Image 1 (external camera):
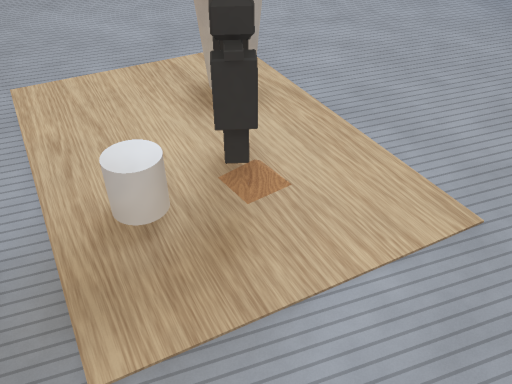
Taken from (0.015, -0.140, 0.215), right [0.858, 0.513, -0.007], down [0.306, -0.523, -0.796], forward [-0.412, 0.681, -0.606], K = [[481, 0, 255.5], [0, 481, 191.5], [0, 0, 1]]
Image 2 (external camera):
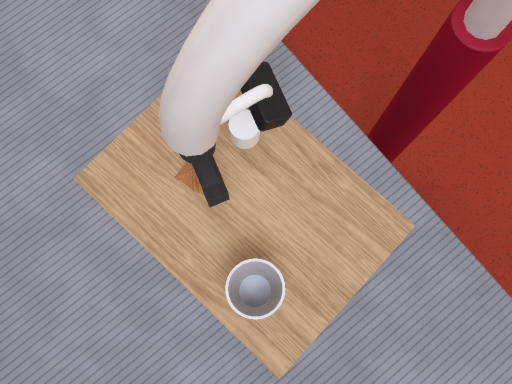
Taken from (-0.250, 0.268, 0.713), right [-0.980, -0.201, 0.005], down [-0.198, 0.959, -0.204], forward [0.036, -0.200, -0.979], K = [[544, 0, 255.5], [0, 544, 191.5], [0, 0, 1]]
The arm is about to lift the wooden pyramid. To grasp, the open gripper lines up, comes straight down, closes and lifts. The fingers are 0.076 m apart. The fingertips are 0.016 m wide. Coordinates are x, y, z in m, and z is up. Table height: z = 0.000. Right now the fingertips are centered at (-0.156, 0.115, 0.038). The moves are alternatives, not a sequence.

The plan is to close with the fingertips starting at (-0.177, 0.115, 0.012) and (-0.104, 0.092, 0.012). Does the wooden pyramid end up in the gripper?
No

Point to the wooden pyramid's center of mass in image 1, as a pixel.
(254, 175)

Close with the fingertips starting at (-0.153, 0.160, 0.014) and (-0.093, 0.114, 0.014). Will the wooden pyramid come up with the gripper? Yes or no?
No
